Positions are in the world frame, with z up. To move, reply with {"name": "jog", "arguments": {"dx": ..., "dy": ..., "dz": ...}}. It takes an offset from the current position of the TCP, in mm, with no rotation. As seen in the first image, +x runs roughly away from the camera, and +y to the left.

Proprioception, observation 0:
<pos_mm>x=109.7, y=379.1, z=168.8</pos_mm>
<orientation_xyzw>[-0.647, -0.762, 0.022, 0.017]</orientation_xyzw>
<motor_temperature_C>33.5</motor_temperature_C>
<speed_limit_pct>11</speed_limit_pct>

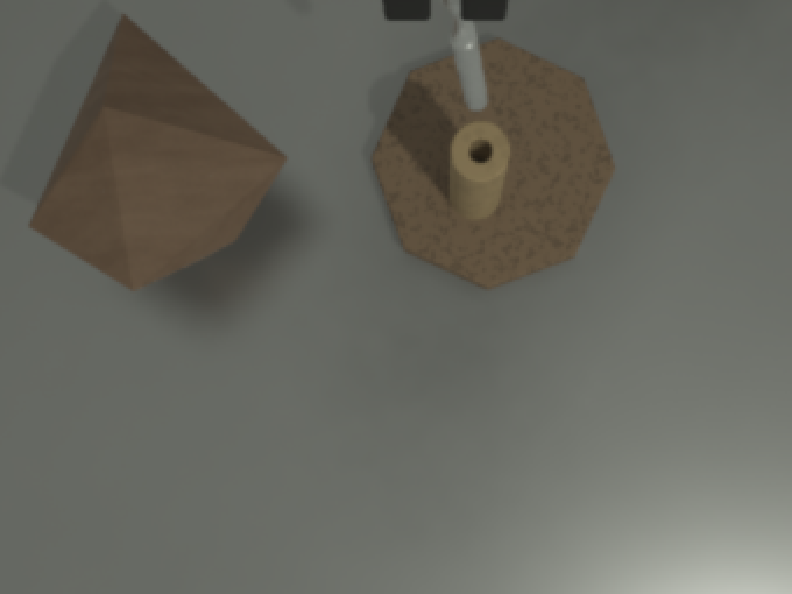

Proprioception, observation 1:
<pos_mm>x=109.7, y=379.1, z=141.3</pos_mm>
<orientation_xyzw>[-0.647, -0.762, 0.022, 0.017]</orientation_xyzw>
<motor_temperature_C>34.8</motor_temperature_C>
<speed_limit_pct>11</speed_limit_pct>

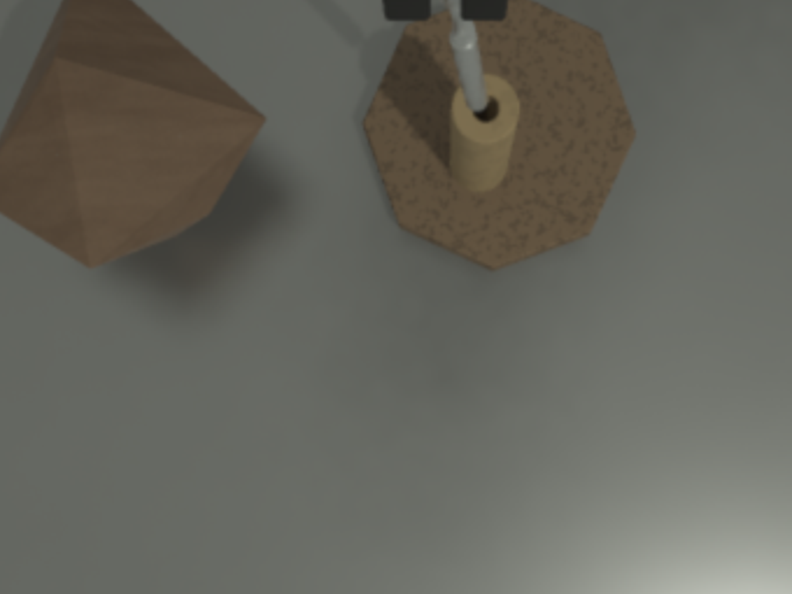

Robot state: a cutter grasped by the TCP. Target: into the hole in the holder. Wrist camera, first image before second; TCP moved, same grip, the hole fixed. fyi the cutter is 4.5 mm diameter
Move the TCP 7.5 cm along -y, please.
{"name": "jog", "arguments": {"dx": 0.0, "dy": -75.0, "dz": 0.0}}
